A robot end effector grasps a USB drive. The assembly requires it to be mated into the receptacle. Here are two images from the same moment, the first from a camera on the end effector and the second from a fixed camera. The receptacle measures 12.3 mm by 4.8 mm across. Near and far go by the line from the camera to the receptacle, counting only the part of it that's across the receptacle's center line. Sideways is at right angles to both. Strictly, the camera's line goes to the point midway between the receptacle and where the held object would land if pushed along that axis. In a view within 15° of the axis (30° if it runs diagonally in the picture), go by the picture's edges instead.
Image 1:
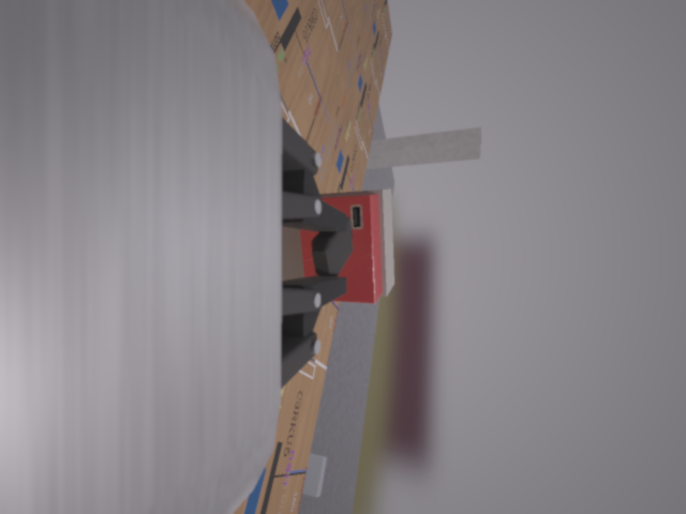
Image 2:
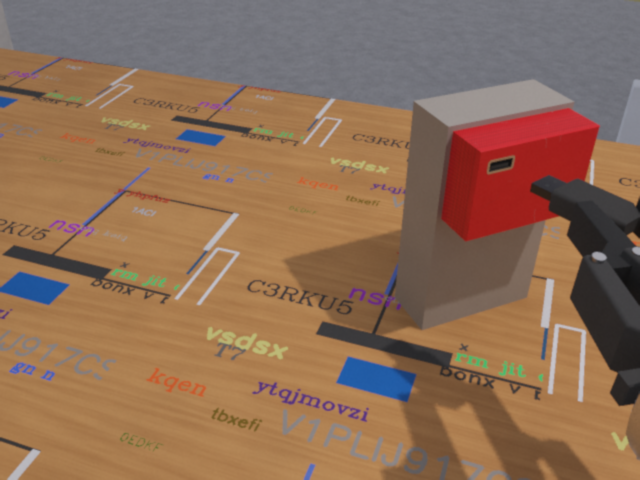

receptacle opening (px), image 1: (356, 217)
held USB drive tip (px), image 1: (348, 227)
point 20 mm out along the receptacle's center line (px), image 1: (346, 220)
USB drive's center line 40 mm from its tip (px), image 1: (323, 259)
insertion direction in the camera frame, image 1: [0.33, -0.21, 0.92]
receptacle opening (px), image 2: (500, 164)
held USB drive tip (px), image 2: (539, 183)
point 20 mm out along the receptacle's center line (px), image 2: (529, 185)
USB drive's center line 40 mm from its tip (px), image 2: (623, 222)
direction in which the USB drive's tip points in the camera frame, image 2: [-0.61, -0.44, 0.66]
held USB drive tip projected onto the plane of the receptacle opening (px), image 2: (507, 160)
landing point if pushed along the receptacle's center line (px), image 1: (359, 222)

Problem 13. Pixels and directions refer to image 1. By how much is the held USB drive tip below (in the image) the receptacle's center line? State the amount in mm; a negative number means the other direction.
4

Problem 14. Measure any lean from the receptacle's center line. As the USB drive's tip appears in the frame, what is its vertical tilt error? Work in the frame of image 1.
Tip tilted up

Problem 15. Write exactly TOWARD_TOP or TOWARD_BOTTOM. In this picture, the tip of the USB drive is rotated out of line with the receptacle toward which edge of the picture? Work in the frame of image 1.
TOWARD_TOP

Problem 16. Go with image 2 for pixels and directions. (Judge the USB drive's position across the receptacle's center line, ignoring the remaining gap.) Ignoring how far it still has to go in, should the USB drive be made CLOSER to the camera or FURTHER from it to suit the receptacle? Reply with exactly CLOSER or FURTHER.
CLOSER

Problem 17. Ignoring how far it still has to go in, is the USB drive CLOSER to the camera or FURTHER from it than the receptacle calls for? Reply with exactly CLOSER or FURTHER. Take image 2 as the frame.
FURTHER

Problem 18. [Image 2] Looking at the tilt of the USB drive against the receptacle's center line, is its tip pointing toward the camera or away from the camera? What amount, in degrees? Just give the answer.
toward, 10 degrees

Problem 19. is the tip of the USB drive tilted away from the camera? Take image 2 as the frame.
no

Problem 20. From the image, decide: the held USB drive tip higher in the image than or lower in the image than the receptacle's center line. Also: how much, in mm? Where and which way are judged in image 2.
higher, 3 mm

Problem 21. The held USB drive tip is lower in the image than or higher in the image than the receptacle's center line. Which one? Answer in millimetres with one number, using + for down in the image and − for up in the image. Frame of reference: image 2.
-3
